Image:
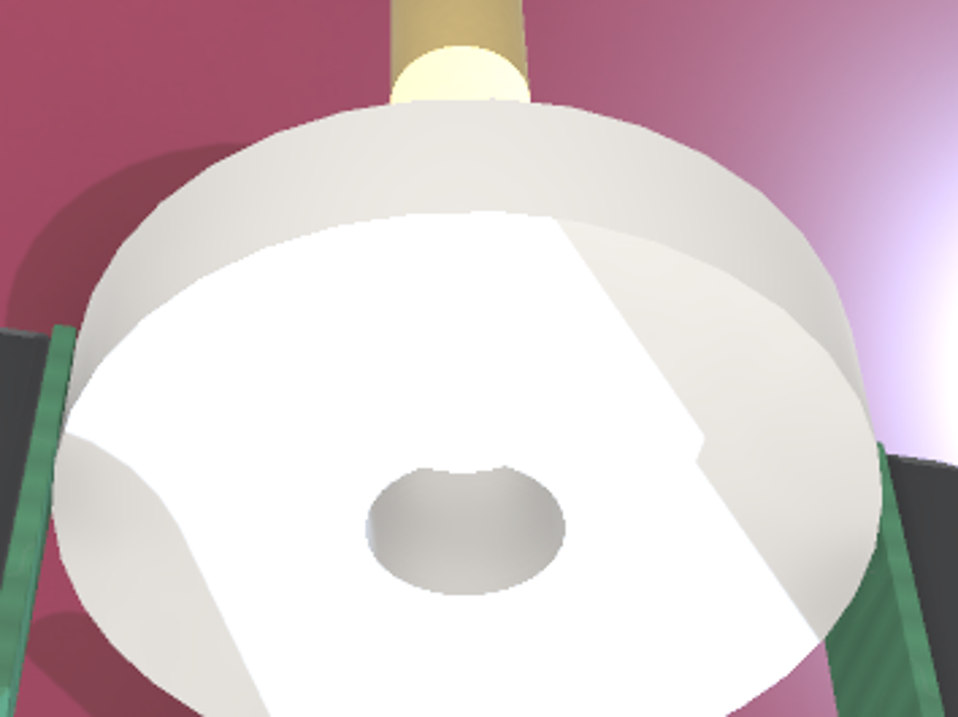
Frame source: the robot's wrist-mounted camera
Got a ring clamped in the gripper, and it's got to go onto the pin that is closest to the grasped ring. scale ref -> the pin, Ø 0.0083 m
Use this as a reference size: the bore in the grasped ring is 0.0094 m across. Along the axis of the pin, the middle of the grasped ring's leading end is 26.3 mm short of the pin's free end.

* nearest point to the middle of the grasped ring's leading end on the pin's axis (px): (471, 398)

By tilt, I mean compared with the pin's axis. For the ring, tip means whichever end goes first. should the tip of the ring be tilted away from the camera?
yes

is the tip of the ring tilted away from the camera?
no
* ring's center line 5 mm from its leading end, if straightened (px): (465, 475)
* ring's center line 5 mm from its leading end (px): (464, 480)
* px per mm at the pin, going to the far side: 14.1

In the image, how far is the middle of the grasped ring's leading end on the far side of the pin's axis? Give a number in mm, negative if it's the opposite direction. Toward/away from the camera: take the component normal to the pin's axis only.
+0.5
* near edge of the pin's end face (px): (458, 46)
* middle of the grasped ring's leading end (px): (463, 406)
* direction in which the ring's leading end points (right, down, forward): [0.01, -0.64, 0.77]
